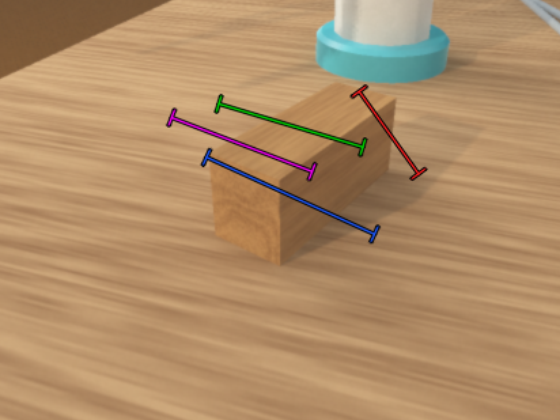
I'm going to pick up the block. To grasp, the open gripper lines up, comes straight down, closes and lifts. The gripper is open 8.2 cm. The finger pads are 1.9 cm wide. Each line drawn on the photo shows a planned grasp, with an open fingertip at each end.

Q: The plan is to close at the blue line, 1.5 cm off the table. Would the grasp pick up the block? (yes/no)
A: yes
